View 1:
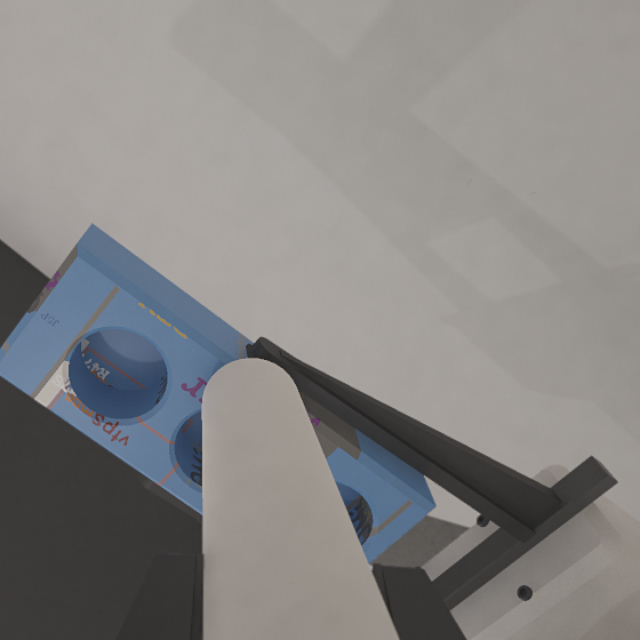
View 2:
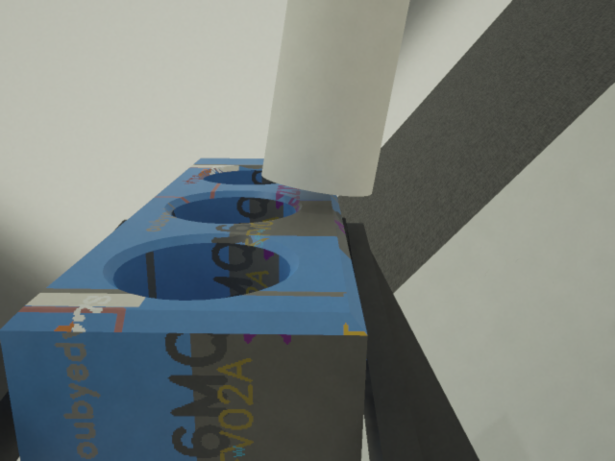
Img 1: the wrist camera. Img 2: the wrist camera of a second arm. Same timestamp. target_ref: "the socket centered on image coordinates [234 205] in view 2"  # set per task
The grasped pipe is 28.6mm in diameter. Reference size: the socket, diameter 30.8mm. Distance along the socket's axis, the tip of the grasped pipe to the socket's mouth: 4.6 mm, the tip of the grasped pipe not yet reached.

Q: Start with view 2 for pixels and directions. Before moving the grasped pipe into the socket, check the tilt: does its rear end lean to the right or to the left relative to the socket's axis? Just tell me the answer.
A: right

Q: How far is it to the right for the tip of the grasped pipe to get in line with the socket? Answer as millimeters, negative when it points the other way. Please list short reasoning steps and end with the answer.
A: Tip at (316, 183), socket at (234, 205)
Gap along the axis ≈ 4.6 mm
Pushed straight in, it lands at (316, 200)
Its miss has a component of 82.2 px to the right
Scale that way ≈ 3.94 px/mm
Offset = 82.2 / 3.94 = 20.9 mm
So: -20.9

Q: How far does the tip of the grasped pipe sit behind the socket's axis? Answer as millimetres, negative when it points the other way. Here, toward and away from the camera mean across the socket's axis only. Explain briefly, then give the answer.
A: View 2: tip at (316, 183), socket at (234, 205)
View 1: tip at (250, 404), socket at (223, 452)
Let g be the gap along the axis, d the offset away from view 2's camera, and s the offset to the right in view 2
s ≈ 20.9 mm
In view 2 it looks 5.2 mm out along the axis: 0.97 g + 0.24 d - 0.02 s = 5.2
In view 1 it looks 7.5 mm across the axis (right is positive): -0.84 d + 0.55 s = 7.5
Solving: g = 4.6 mm, d = 4.8 mm
So: 4.8

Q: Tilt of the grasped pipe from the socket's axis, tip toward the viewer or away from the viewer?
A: toward

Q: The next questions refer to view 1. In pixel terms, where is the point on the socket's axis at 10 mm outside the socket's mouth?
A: (222, 471)

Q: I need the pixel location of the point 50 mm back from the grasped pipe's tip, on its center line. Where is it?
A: (266, 482)

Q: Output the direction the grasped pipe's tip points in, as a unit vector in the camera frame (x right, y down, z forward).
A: [0.07, -0.22, 0.97]

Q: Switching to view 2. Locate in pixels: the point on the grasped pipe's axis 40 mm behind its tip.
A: (344, 20)

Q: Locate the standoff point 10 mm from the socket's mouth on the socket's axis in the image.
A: (233, 165)

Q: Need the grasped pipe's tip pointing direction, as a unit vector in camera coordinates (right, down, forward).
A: [-0.16, 0.96, 0.23]

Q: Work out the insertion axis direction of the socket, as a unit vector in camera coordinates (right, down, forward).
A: [-0.01, 0.96, 0.29]

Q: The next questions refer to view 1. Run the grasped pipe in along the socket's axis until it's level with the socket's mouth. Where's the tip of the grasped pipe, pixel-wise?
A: (250, 397)
